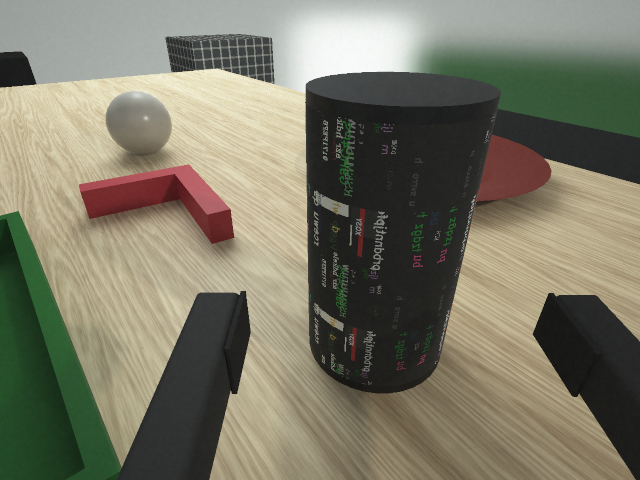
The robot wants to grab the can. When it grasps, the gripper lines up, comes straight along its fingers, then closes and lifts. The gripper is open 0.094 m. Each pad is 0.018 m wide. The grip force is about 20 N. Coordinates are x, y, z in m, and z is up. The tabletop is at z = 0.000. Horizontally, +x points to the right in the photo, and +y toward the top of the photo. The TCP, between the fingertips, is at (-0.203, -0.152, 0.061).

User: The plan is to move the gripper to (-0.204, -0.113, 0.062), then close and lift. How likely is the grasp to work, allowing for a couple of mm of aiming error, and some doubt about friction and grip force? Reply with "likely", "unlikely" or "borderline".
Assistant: likely

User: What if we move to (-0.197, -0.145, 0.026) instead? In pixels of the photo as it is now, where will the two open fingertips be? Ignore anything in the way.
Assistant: (274, 367) and (518, 368)

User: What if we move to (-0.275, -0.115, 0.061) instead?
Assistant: (84, 249) and (316, 250)

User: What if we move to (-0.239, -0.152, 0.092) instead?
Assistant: (112, 229) and (444, 231)

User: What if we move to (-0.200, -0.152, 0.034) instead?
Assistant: (263, 369) and (525, 370)

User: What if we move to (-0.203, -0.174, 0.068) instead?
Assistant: (233, 346) and (586, 349)

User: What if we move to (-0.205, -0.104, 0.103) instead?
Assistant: (252, 139) and (504, 140)

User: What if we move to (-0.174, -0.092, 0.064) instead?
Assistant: (333, 216) and (541, 218)
